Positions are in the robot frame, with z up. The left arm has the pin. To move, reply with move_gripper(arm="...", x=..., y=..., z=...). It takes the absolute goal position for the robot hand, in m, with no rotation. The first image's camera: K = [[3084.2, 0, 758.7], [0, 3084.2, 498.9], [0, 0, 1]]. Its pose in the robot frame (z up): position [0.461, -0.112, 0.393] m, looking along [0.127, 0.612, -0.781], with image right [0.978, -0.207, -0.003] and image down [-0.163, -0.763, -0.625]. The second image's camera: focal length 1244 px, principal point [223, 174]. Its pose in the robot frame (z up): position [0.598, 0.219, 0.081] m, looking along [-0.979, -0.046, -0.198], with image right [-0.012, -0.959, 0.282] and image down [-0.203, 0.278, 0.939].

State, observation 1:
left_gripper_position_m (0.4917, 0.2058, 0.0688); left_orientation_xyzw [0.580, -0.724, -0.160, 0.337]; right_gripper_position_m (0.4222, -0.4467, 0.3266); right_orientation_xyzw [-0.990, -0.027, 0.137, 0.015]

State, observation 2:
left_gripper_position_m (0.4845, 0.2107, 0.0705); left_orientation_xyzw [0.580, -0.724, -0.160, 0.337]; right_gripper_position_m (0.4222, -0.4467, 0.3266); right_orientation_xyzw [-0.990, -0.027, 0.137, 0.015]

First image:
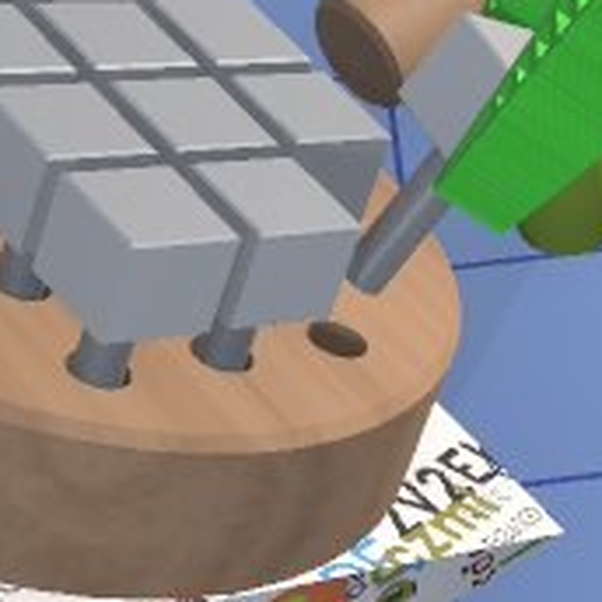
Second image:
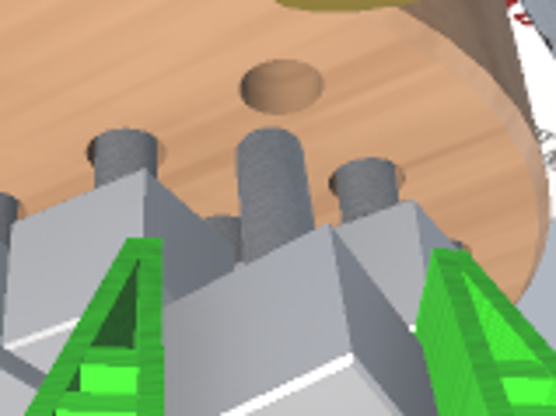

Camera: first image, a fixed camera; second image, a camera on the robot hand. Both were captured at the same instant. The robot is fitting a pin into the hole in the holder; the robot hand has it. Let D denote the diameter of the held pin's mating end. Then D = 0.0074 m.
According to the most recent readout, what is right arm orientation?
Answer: [-0.990, -0.027, 0.137, 0.015]
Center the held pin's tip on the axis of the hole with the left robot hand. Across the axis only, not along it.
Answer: move_gripper(arm="left", x=0.4839, y=0.2089, z=0.0712)
